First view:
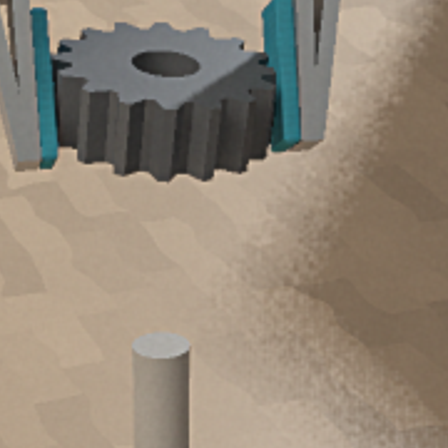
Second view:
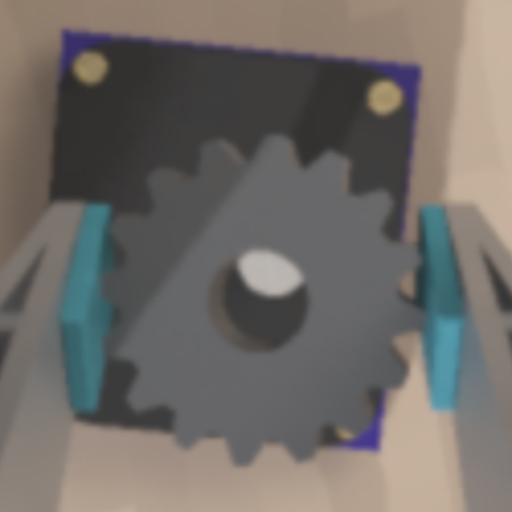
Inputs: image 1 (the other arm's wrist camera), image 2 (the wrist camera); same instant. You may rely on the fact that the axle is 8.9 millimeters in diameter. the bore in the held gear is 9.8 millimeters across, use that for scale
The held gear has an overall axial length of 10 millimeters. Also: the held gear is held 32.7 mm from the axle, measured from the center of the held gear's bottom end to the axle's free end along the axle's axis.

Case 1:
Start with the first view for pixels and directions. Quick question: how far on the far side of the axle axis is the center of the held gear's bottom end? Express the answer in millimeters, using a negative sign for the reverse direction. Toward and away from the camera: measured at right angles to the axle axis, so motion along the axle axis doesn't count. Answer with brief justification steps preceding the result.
Leading end at (159, 134), axle at (160, 345)
Gap along the axis ≈ 32.7 mm
Pushed straight on, it lands at (160, 342)
Its miss has a component of 2.3 px to the far side
Scale that way ≈ 2.96 px/mm
Offset = 2.3 / 2.96 = 0.8 mm
So: +0.8
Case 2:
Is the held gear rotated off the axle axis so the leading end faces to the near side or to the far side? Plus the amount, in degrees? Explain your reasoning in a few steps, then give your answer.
Leading end at (159, 134)
10 mm back along its center line: (165, 65)
If it were straight, that would be at (158, 64)
The difference has a component of 1.0 px to the near side
At about 2.39 px/mm, that's 1.0 / 2.39 = 0.4 mm
Its tail end leans asin(0.4 / 10) = 2° that way, so its leading end points to the far side
So: 2° to the far side
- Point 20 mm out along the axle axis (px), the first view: (160, 221)
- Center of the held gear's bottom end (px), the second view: (269, 295)
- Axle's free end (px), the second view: (273, 260)
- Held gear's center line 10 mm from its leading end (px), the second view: (258, 302)
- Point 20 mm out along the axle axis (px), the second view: (271, 276)
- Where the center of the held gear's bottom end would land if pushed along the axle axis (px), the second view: (273, 266)
